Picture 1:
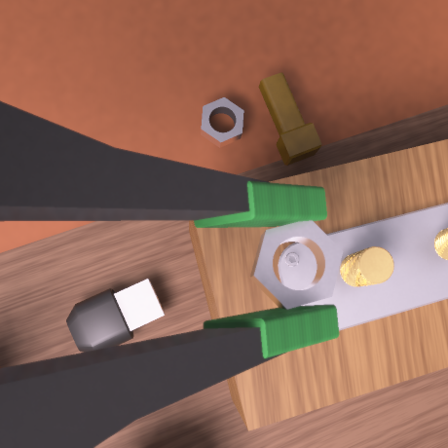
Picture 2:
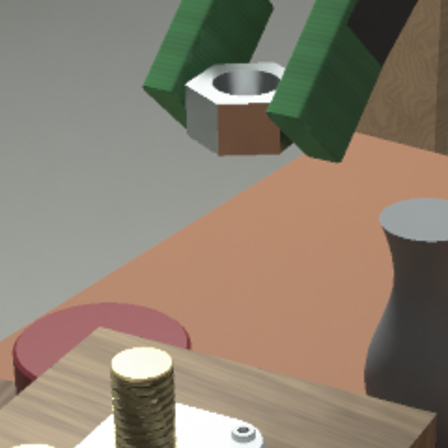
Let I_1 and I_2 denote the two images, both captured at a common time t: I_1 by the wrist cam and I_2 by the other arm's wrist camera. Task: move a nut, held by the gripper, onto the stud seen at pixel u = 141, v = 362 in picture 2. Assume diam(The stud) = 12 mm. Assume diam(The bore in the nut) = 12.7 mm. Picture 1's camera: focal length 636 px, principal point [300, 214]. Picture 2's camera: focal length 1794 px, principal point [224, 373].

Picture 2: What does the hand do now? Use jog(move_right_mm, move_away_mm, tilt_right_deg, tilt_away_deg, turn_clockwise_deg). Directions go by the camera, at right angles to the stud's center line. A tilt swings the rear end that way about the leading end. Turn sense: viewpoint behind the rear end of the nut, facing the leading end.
jog(-20.6, -24.9, 0, 0, 0)
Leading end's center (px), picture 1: [292, 266]
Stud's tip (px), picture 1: [376, 264]
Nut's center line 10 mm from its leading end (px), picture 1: [299, 263]
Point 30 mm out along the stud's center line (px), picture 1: [409, 256]
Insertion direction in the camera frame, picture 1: [-0.17, 0.15, 0.97]
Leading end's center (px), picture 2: [247, 134]
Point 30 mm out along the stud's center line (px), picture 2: [134, 213]
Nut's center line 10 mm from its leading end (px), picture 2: [246, 83]
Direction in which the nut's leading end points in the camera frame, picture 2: [0.02, 0.86, 0.51]
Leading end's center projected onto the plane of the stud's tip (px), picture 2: [249, 293]
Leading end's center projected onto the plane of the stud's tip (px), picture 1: [274, 274]
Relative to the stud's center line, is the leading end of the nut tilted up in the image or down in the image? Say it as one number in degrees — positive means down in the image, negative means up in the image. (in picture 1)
0
